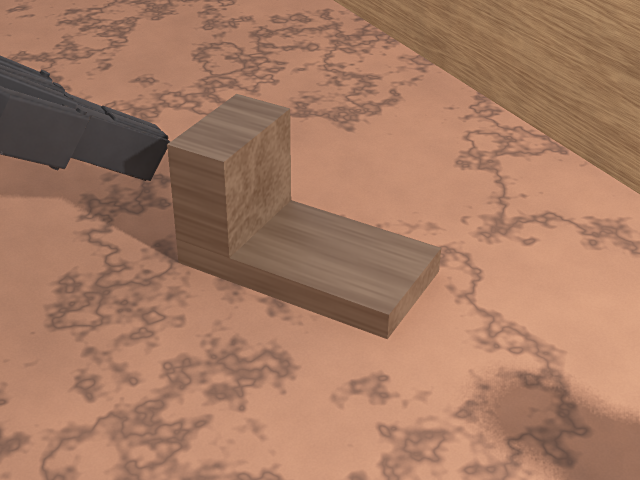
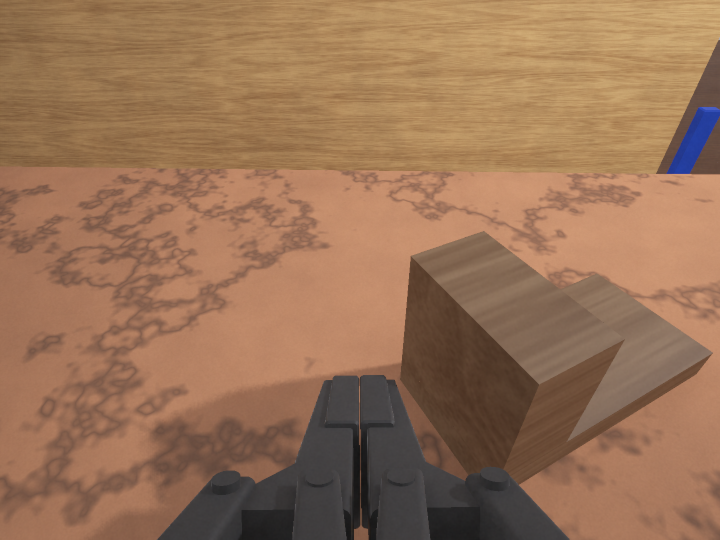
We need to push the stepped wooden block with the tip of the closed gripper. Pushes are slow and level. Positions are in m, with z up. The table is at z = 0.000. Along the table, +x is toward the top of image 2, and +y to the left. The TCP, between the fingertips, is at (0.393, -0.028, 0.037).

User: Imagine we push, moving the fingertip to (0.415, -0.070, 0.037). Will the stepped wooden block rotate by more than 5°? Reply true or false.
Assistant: false

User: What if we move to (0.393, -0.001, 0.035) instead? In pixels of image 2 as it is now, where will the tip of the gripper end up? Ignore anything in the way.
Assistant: (267, 421)
